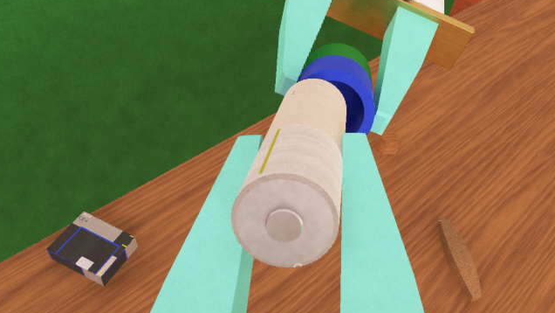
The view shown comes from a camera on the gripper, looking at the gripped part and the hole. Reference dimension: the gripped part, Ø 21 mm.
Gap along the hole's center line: 5.1 mm
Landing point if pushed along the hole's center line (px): (315, 104)
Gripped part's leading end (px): (314, 109)
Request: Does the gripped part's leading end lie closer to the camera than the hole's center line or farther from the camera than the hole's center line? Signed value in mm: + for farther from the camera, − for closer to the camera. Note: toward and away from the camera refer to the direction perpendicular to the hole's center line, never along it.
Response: -1.4
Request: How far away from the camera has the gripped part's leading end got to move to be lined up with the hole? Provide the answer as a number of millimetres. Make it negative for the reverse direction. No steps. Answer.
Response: 1.4
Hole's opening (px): (331, 112)
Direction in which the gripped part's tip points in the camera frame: [0.01, -0.35, 0.94]
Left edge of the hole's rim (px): (299, 105)
